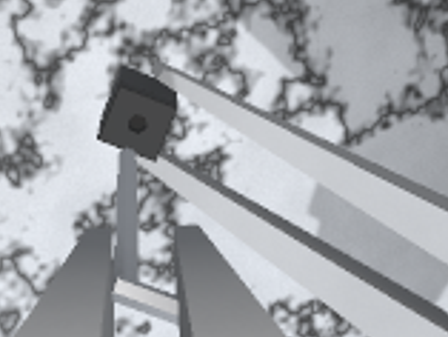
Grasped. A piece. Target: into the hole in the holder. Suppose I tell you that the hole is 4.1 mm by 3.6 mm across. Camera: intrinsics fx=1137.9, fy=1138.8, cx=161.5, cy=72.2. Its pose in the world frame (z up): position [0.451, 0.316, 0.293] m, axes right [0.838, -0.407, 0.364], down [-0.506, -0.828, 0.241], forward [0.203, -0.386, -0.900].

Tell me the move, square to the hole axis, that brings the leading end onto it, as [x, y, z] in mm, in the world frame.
[1.4, -0.3, 0.5]
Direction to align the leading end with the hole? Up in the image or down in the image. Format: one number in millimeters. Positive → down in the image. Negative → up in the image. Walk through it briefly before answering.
Leading end at (127, 156), hole at (137, 124)
Gap along the axis ≈ 24.5 mm
Pushed straight in, it lands at (129, 125)
Its miss has a component of 1.7 px down in the image
Scale that way ≈ 4.93 px/mm
Offset = 1.7 / 4.93 = 0.3 mm
Answer: -0.3
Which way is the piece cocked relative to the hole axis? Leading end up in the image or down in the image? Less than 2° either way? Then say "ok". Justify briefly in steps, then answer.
Leading end at (127, 156)
50 mm back along its center line: (126, 252)
If it were straight, that would be at (120, 249)
The difference has a component of 2.8 px down in the image
At about 7.16 px/mm, that's 2.8 / 7.16 = 0.4 mm
Its back end leans asin(0.4 / 50) = 0° that way
Answer: ok
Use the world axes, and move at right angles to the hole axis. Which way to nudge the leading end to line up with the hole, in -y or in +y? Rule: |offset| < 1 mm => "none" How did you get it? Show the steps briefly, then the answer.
Move right ≈ 1.5 mm, along [0.84, -0.41, 0.35]
Move down in the image ≈ -0.3 mm, along [-0.46, -0.88, 0.08]
y: 1.5 × -0.41 + -0.3 × -0.88 = -0.4 mm
Answer: none
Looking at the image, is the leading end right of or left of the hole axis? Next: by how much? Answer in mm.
left, 1.5 mm
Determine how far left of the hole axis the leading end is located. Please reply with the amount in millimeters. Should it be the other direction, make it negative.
1.5
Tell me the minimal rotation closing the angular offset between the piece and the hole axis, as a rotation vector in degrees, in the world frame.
[-1, -1, 0]
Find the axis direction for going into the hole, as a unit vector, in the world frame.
[0.28, -0.23, -0.93]
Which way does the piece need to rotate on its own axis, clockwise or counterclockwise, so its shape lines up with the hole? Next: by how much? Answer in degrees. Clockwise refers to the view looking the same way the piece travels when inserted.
Hard to tell from this view: somewhere between 29° clockwise and 11° counterclockwise. I'd look again from closer, or from another side.
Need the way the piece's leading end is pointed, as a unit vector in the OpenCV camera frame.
[-0.03, -0.18, 0.98]
